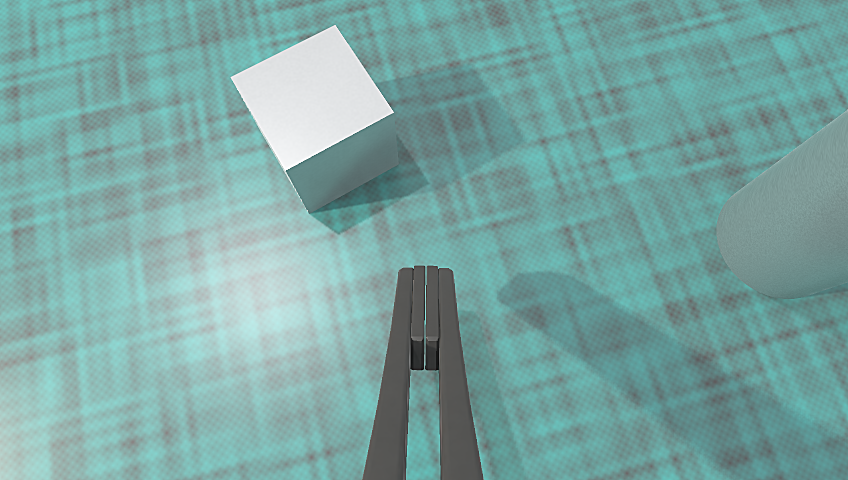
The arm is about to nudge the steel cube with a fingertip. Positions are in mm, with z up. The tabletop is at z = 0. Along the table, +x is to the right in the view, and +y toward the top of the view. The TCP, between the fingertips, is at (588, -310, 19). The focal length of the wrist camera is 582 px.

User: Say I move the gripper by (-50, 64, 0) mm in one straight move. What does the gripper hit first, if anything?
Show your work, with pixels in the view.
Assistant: Path of the gripper's tip: (425, 280) to (211, 14)
Height above the table: 19 mm to 19 mm
After 30 mm, a finger hits the steel cube at (318, 162).
Answer: The steel cube
